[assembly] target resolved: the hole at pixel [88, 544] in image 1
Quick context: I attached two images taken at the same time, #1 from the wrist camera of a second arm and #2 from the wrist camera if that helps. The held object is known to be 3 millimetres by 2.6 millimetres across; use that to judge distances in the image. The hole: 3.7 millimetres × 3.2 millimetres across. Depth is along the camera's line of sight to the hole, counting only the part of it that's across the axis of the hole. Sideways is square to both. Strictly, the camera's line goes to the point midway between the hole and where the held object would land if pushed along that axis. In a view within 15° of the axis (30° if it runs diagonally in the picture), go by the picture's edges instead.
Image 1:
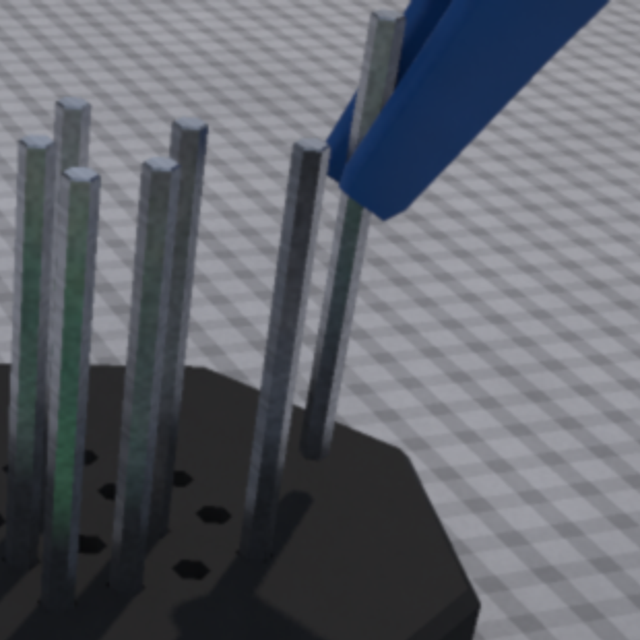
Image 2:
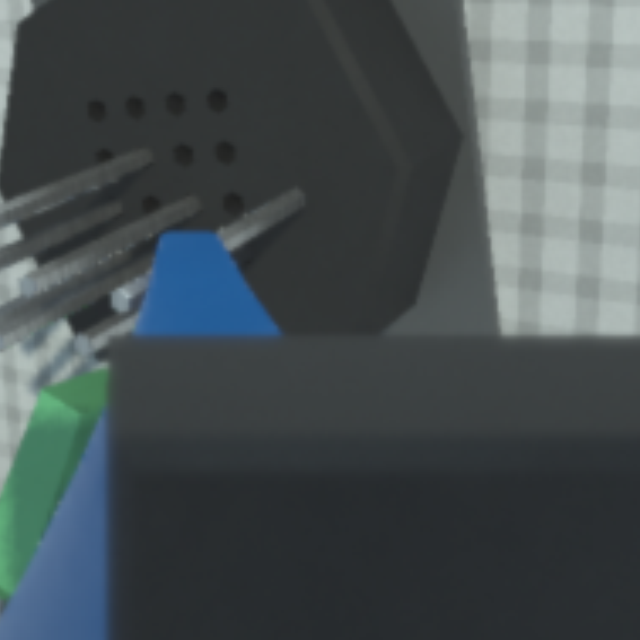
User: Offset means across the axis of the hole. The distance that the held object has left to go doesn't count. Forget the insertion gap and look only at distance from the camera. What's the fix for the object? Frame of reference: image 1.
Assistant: Move it toward the camera.
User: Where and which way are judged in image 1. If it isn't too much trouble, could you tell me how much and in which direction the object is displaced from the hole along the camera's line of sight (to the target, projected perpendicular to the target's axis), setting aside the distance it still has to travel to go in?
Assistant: 15.6 mm away from the camera
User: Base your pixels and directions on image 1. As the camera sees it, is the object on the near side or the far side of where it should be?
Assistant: the far side
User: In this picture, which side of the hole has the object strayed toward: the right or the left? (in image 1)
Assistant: It has strayed toward the right.
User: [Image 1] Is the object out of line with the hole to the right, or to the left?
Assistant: right
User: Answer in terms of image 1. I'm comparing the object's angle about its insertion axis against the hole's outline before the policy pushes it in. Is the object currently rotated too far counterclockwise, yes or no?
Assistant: No.
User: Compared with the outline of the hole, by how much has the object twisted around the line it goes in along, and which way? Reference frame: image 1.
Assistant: Clockwise, 12°.
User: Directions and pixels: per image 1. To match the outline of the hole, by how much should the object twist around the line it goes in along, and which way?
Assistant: Anticlockwise, 12°.
